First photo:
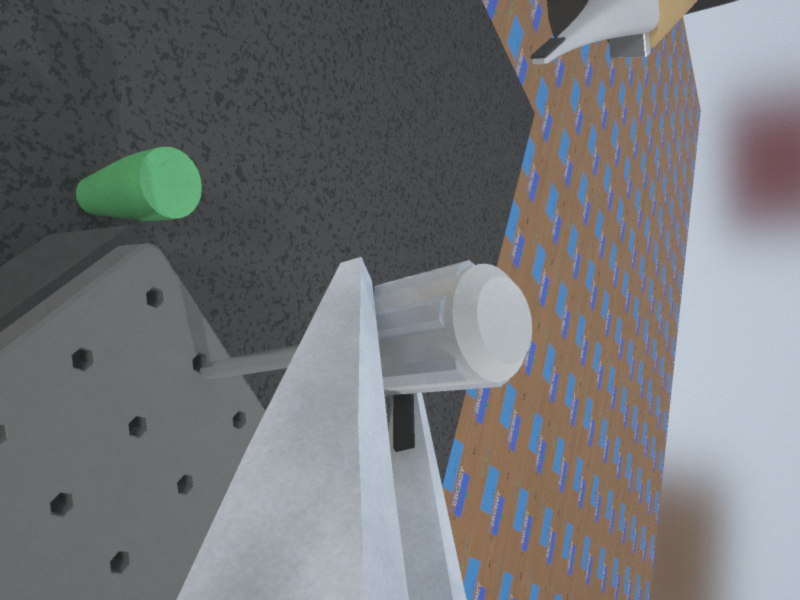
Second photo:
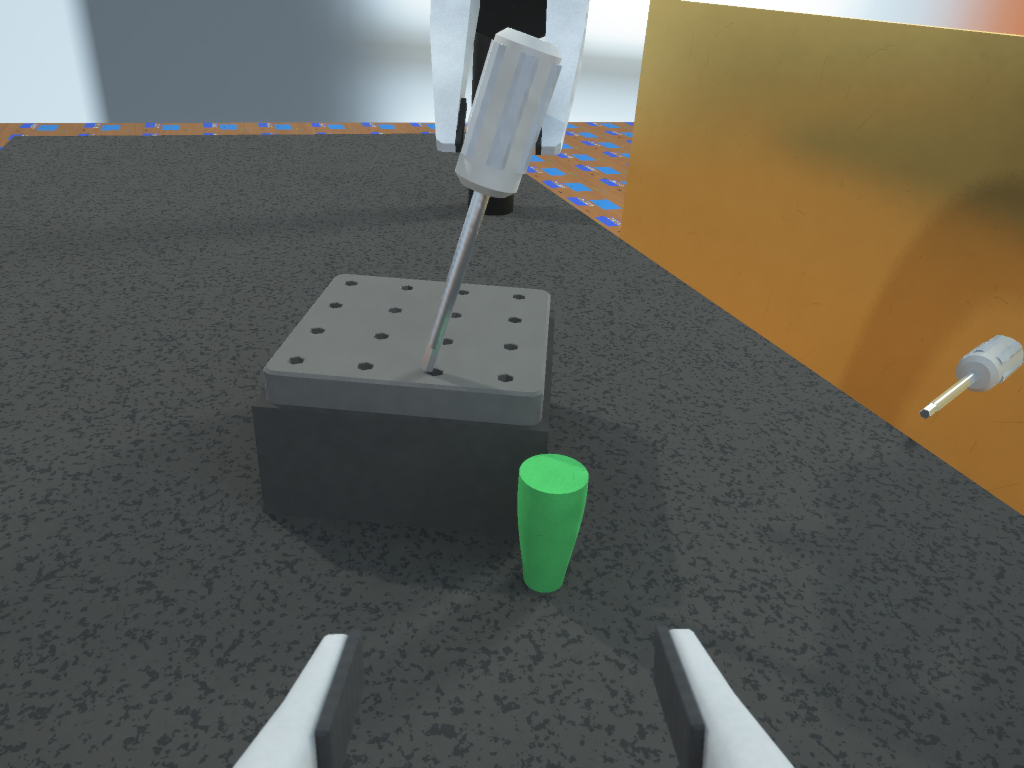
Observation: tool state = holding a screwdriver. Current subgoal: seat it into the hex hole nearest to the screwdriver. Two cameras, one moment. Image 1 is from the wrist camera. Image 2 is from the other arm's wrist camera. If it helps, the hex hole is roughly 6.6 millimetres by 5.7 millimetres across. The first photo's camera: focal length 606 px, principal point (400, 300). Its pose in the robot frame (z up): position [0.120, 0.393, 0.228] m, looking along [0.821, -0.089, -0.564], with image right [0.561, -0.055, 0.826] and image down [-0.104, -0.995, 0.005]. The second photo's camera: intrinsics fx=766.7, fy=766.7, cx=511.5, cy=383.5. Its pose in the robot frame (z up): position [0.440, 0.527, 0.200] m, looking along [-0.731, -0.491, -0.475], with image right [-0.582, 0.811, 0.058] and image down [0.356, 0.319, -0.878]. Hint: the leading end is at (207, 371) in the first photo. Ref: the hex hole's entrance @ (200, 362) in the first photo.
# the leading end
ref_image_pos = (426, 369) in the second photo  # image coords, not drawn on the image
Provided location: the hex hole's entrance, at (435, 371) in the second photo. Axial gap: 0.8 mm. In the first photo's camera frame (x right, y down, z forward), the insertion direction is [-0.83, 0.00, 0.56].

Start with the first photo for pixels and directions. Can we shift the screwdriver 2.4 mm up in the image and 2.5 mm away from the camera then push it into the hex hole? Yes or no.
No. That move goes the wrong way. Tilt the screwdriver's back end 7° down in the image and 14° away from the camera, pivoting on its leading end. Move the screwdriver 2.4 mm up in the image and 2.5 mm toward the camera. Then slide it straight in.
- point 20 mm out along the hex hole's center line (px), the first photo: (242, 367)
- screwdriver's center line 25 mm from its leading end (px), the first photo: (245, 364)
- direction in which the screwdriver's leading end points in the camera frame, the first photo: [-0.68, 0.16, 0.72]
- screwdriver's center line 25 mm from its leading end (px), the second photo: (444, 310)
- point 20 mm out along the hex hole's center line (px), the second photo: (435, 323)
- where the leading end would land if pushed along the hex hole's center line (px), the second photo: (426, 370)
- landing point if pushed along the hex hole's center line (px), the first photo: (205, 371)
